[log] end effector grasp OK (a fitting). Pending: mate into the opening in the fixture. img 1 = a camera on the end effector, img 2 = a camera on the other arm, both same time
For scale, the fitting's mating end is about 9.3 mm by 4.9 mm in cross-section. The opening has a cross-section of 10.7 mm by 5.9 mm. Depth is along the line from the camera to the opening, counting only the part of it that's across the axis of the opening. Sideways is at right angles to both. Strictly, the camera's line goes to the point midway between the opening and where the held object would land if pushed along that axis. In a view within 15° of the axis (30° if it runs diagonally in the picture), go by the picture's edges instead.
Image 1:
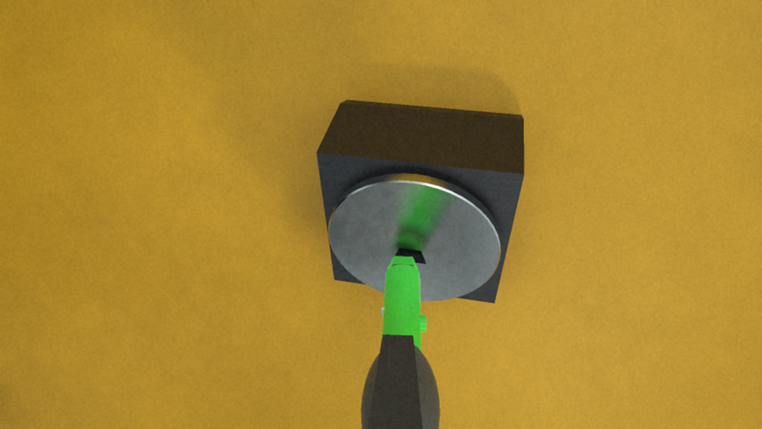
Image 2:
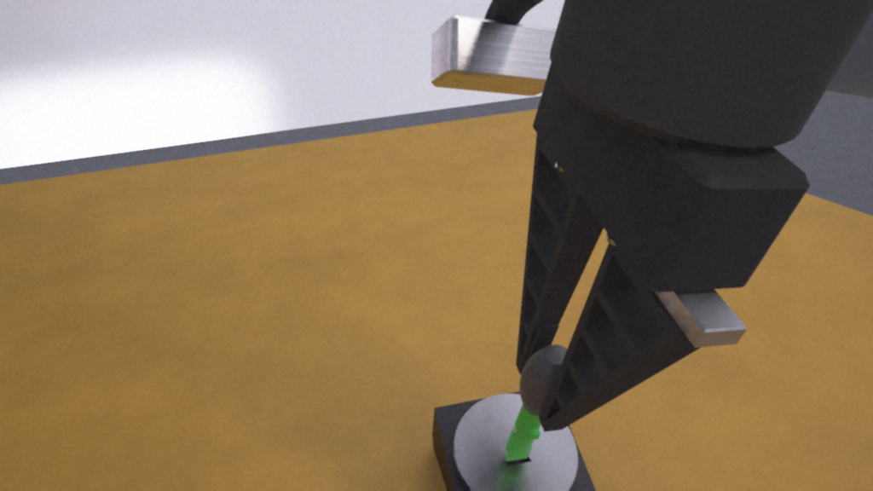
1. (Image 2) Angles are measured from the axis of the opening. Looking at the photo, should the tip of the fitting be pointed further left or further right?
It should be pointed further right.
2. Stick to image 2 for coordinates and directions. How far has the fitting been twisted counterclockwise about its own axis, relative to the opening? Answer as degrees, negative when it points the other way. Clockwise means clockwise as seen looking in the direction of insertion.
0
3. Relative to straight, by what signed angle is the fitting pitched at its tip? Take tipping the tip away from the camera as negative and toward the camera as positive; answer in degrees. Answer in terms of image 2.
+10°
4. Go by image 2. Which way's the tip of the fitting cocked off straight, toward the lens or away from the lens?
Toward
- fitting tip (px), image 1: [402, 262]
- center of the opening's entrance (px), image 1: [409, 255]
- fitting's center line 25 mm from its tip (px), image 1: [401, 326]
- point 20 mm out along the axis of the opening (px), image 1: [398, 308]
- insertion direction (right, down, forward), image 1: [0.20, -0.68, 0.70]
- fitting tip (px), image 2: [514, 454]
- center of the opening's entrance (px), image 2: [517, 456]
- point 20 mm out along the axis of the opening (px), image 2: [524, 435]
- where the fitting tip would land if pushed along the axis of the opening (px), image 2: [513, 457]
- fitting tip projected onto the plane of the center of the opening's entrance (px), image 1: [404, 255]
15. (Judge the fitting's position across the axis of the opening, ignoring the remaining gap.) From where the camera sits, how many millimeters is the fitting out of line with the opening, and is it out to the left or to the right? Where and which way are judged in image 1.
1.7 mm, to the left
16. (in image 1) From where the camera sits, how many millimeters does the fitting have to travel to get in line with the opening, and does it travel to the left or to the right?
1.7 mm, to the right
